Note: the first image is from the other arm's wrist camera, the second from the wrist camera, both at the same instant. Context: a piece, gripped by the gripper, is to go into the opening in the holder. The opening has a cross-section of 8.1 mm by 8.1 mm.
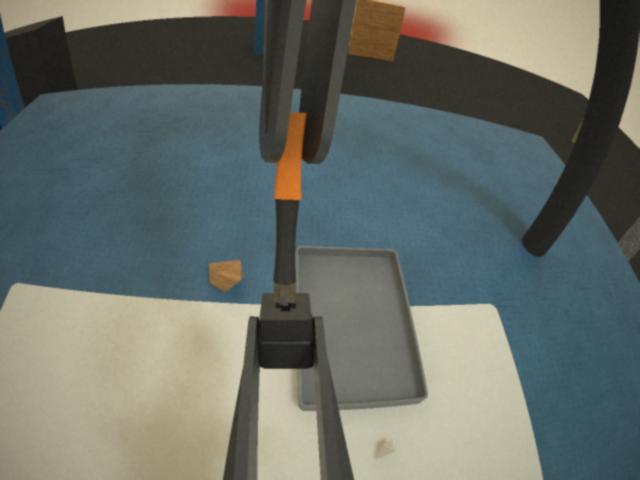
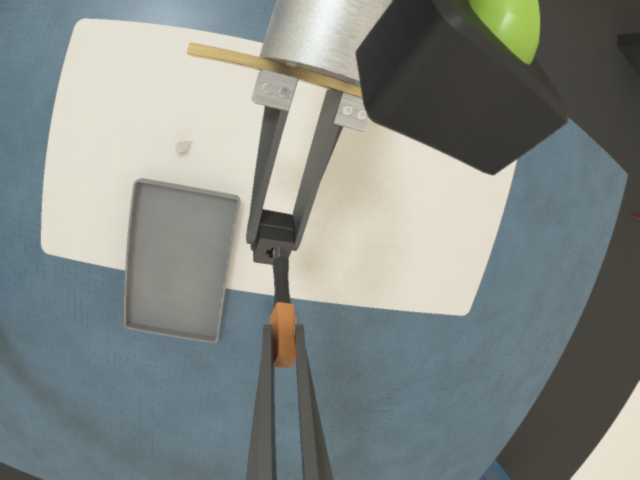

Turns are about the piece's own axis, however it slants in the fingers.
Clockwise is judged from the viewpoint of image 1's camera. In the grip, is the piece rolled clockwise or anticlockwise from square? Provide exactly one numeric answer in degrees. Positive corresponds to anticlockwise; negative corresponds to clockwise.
-16.4
